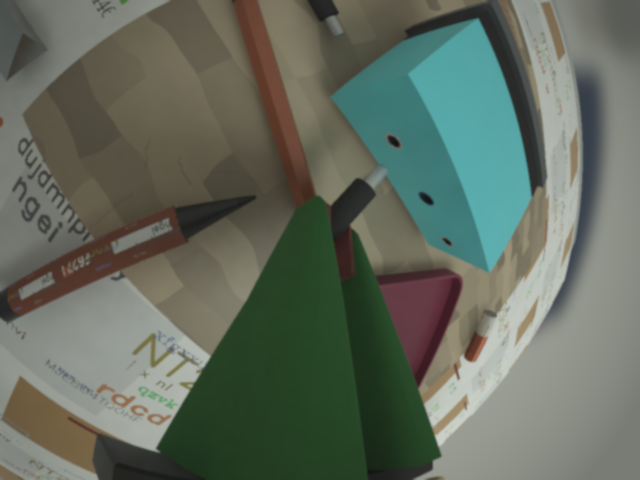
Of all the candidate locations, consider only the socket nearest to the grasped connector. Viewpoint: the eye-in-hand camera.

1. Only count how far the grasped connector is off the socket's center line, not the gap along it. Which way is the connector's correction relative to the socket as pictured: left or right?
Left
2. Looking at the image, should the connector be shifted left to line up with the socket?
Yes
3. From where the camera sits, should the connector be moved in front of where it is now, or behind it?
in front
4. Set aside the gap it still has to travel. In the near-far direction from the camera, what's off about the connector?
It's too far from the camera.
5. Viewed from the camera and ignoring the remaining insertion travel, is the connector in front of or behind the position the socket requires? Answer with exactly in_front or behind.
behind
